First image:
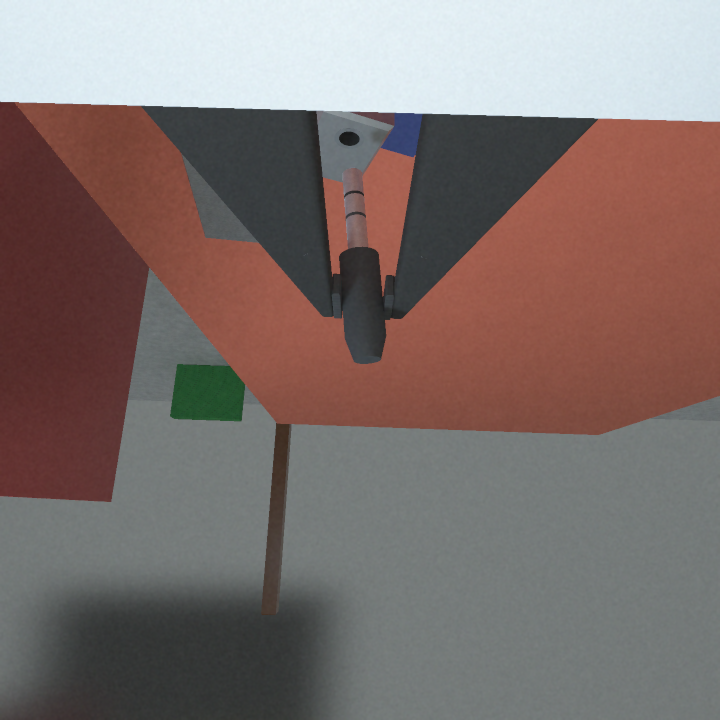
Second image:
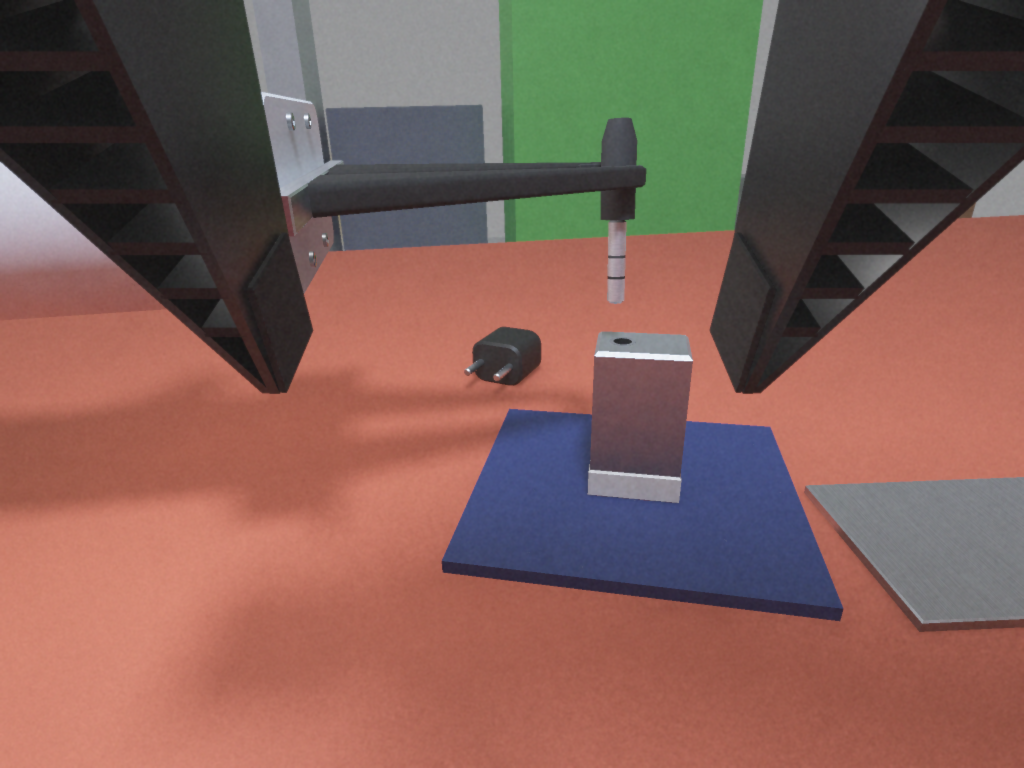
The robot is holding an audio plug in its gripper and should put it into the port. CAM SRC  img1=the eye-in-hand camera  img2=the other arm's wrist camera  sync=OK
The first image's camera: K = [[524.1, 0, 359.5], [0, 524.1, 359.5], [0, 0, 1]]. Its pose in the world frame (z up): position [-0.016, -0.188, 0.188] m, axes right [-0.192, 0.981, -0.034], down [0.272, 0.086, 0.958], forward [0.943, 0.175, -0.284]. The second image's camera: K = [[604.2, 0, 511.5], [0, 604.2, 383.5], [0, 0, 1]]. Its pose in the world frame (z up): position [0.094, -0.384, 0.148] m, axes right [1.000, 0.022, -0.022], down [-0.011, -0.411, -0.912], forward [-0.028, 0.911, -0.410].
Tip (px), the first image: [352, 171]
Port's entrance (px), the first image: [349, 138]
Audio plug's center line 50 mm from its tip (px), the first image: [364, 317]
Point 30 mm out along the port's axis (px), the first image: [345, 217]
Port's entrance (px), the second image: [622, 341]
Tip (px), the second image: [615, 302]
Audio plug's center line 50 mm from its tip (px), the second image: [618, 159]
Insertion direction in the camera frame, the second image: [0.02, 0.91, 0.41]
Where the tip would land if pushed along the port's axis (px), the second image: [613, 340]
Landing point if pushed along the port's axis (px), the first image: [353, 132]
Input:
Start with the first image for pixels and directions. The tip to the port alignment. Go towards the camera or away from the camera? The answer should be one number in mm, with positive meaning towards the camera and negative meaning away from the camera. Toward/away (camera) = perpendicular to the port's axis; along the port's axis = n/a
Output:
-3.1
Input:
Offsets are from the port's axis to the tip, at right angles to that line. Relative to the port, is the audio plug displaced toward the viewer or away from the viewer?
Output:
Toward the viewer
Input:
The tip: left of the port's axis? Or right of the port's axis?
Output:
Right
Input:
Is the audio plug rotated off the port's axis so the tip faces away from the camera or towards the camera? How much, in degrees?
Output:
0°
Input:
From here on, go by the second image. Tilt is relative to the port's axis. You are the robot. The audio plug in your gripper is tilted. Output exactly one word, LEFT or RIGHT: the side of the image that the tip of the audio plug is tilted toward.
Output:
RIGHT
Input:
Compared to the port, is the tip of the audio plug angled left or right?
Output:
Right.
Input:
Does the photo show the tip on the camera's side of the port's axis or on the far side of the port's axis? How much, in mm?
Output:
Far side, 0.4 mm
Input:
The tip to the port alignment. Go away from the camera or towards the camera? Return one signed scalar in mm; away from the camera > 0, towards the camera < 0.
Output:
-0.4
